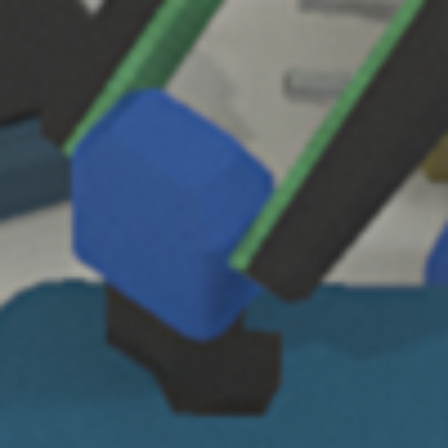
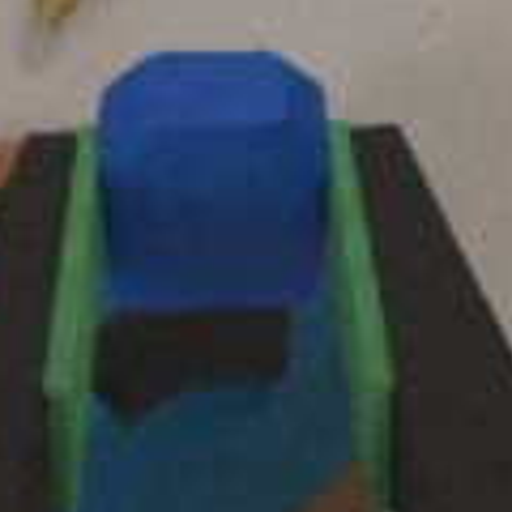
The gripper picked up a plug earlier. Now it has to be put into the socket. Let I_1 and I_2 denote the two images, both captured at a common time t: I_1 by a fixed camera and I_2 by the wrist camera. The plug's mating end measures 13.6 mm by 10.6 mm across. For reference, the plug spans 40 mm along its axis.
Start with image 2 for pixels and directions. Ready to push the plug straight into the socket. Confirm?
Not yet. Twist the plug 38° counterclockwise, as seen from its tail end. Move the plug 0.71 cm left. Then push it straight in.
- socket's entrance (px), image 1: [218, 372]
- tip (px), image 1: [166, 334]
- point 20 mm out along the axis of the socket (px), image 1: [224, 277]
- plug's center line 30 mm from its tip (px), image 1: [173, 188]
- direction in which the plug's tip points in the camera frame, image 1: [0.03, 0.58, 0.81]
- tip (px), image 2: [217, 337]
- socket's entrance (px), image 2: [148, 350]
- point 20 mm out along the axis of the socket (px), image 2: [140, 234]
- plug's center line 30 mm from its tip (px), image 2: [213, 155]
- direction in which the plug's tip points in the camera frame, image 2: [0.02, 0.74, 0.67]
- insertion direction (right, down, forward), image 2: [0.02, 0.74, 0.67]
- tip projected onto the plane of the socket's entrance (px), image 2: [217, 344]
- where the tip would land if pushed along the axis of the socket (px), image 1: [166, 340]
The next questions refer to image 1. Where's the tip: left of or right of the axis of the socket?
left
